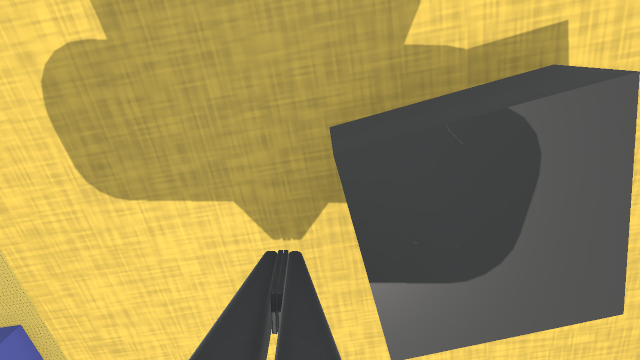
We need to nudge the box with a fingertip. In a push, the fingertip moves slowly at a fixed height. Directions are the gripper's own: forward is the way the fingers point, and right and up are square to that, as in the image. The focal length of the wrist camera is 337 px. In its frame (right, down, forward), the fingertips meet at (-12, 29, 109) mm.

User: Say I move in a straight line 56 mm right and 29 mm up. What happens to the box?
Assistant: It slides, and turns clockwise by about 25° (seen from above).

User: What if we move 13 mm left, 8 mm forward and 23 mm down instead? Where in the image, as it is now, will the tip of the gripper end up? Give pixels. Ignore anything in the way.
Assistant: (252, 307)

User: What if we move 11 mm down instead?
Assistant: (284, 294)
